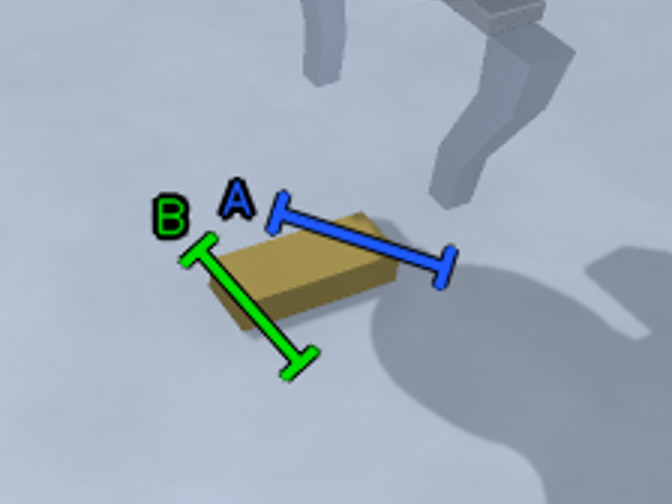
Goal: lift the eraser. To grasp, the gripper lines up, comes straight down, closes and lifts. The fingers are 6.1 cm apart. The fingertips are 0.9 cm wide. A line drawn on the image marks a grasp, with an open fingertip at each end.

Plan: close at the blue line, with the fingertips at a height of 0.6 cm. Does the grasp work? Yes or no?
No
